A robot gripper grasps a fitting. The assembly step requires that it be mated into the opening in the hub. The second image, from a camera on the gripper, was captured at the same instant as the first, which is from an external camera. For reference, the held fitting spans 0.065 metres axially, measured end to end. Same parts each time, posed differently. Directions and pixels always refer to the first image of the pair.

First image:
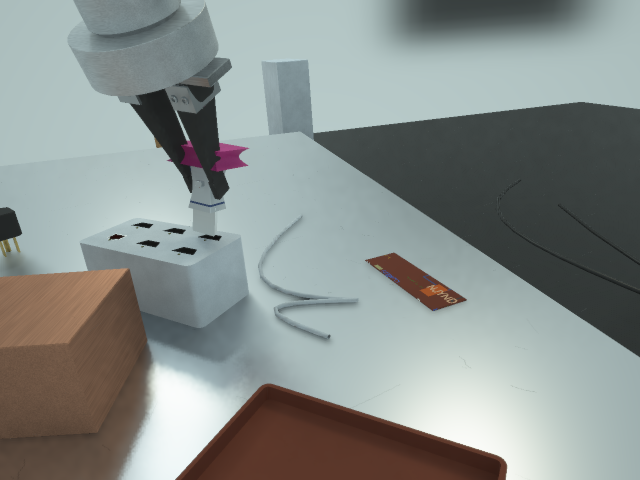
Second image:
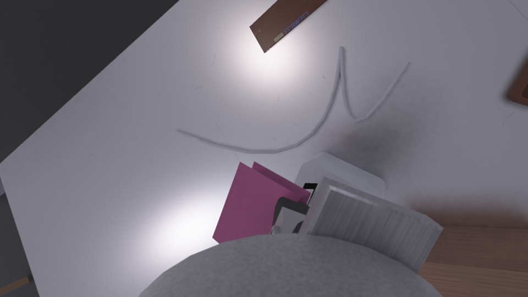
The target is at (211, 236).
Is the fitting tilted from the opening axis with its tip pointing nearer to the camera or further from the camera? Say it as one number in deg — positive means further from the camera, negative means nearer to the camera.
-1
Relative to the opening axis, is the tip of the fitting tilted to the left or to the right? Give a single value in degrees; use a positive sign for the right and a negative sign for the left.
-10
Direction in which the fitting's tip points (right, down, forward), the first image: [-0.10, 0.94, 0.32]

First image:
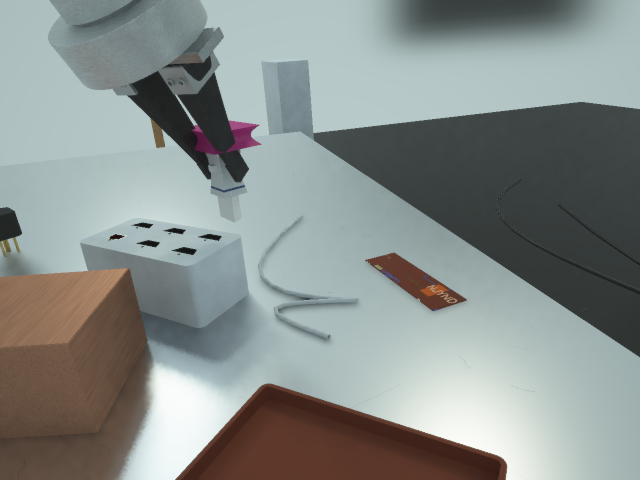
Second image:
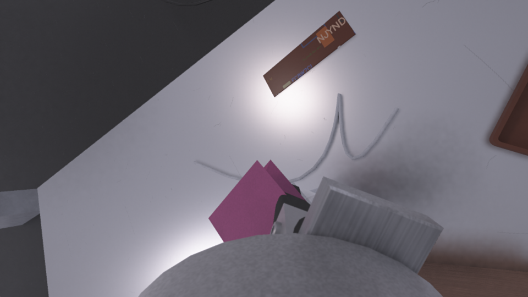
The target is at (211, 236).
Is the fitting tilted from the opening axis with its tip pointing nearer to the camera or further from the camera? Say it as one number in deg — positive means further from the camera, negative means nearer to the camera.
0
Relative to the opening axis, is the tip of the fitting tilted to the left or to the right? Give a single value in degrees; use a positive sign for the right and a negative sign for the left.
0
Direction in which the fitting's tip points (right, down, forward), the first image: [0.07, 0.92, 0.39]

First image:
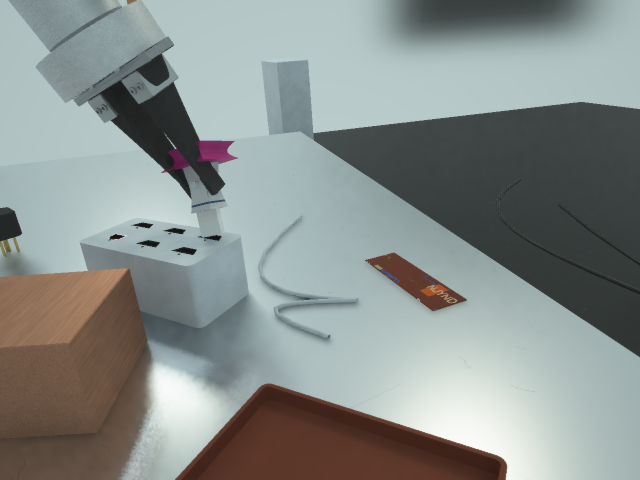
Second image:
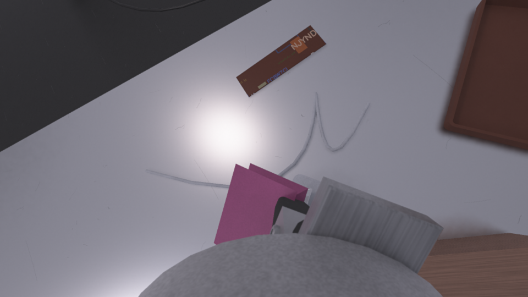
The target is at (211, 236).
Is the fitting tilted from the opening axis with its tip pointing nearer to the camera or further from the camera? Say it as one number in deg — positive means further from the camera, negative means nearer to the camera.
-20
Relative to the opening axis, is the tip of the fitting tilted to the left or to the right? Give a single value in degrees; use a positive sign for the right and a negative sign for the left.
+3
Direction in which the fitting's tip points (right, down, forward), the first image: [0.20, 0.98, 0.07]

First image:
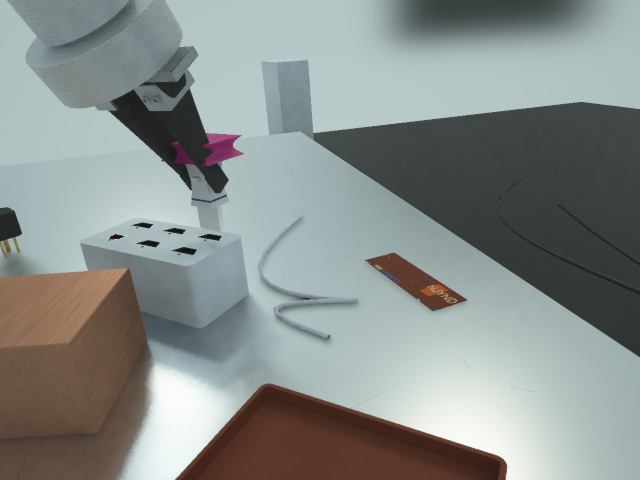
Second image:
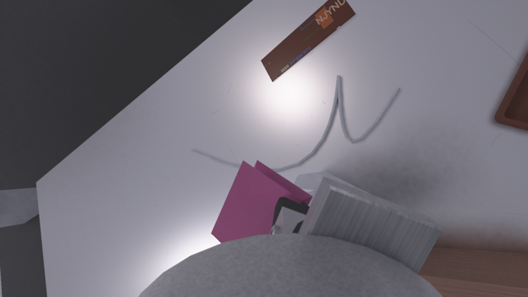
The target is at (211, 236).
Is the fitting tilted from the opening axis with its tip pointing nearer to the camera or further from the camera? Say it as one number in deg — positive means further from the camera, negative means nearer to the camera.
0
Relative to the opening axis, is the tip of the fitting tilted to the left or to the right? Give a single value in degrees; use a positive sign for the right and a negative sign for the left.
0
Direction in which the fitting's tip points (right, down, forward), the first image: [0.07, 0.92, 0.39]

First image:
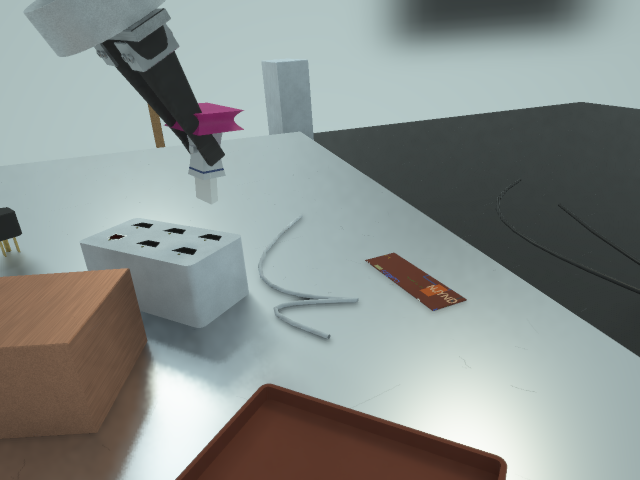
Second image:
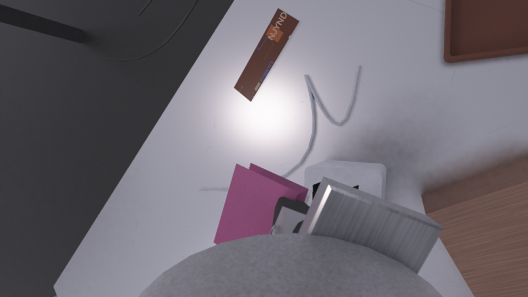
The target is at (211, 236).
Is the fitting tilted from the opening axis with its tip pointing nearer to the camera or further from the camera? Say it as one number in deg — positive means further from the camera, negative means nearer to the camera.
+2
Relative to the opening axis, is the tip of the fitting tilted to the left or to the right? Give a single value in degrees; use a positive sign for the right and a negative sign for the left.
-5
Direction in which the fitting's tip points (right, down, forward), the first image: [-0.03, 0.92, 0.40]

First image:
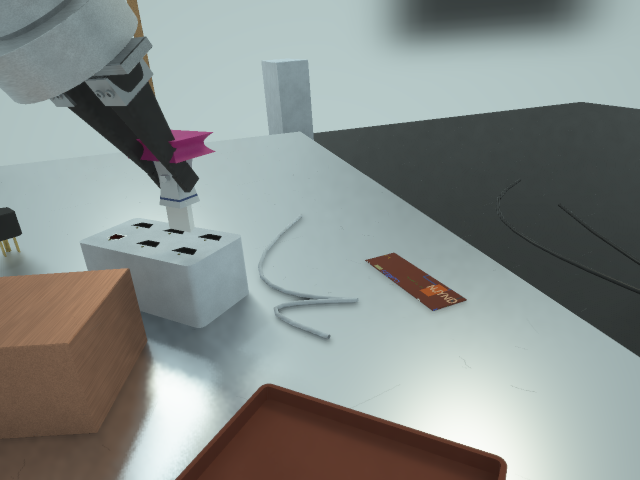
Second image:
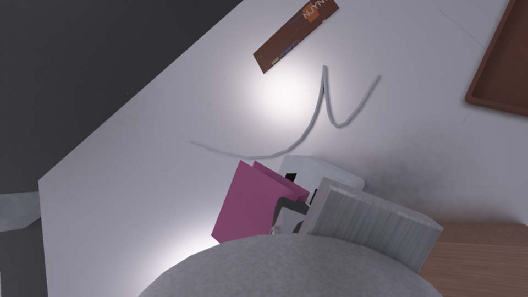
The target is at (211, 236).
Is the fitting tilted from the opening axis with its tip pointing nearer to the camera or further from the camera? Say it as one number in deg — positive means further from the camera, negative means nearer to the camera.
0
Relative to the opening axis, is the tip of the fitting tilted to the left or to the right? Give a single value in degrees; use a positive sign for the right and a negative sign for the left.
-1
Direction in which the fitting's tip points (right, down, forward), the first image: [0.05, 0.92, 0.38]
